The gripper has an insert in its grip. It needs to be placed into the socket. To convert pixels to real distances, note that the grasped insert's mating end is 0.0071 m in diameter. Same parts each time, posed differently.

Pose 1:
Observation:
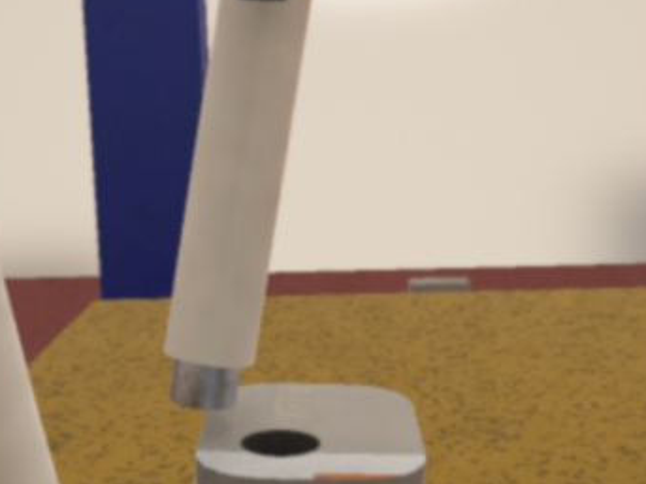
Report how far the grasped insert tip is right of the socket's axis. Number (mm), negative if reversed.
-8.3
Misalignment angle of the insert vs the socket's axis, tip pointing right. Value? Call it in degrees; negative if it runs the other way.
-8

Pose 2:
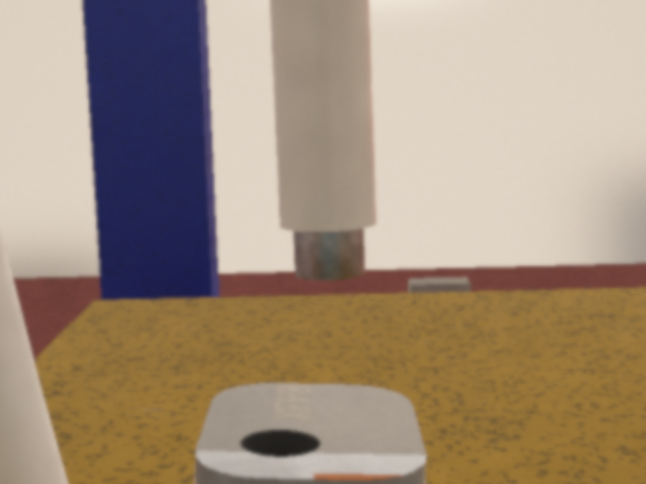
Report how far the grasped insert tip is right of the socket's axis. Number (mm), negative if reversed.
4.6
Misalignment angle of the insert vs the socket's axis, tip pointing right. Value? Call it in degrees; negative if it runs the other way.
4

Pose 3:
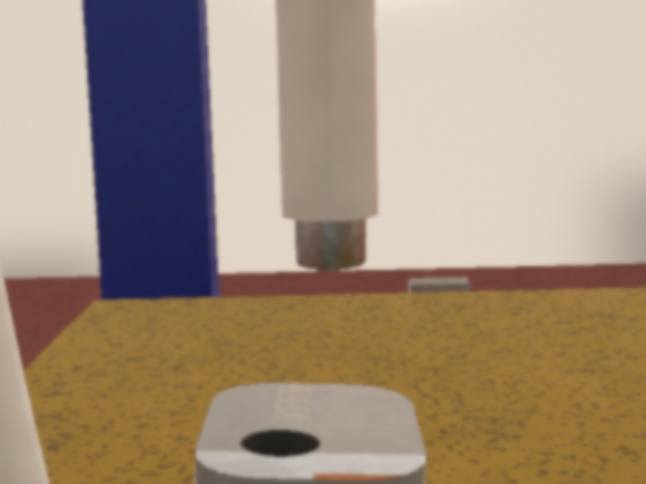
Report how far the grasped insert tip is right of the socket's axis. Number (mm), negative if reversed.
4.7
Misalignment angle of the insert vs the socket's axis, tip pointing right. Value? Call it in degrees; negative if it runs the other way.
3

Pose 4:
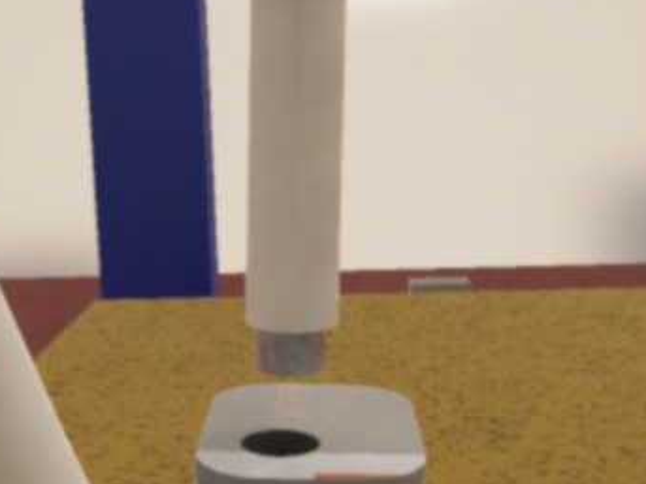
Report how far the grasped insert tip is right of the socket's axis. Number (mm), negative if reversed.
0.9
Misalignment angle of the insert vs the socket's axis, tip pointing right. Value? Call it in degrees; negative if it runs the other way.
0
